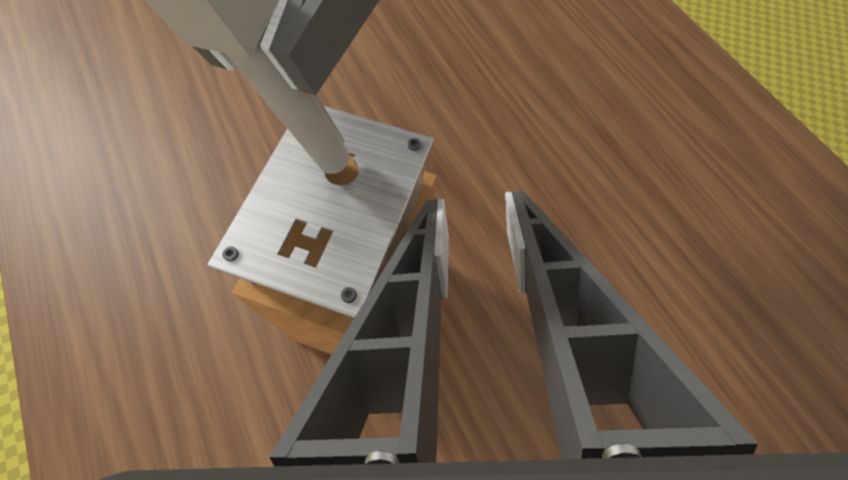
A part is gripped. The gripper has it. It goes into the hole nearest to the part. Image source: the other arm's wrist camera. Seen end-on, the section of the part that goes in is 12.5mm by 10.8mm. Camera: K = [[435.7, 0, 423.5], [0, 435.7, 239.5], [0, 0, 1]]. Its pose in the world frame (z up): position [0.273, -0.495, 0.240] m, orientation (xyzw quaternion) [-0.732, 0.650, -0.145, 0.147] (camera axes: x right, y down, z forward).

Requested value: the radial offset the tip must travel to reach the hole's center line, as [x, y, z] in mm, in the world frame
[-0.4, -1.8, 0.0]
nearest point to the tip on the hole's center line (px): (338, 160)
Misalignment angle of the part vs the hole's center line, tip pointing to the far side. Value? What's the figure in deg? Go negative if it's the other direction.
+4
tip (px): (333, 159)
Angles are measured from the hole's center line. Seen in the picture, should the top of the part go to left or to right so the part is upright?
right
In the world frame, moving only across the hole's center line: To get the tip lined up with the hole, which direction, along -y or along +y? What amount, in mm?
-y, 1.8 mm
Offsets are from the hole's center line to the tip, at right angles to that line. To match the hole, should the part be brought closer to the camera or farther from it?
Closer
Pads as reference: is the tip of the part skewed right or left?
right
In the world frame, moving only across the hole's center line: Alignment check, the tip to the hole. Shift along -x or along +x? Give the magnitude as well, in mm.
-x, 0.4 mm
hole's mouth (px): (341, 170)
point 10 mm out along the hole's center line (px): (336, 153)
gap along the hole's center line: 5.7 mm
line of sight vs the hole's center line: 34 degrees
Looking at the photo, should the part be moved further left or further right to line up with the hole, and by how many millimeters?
Further right, 1.4 mm
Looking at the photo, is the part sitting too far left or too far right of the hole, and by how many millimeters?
Too far left, 1.4 mm
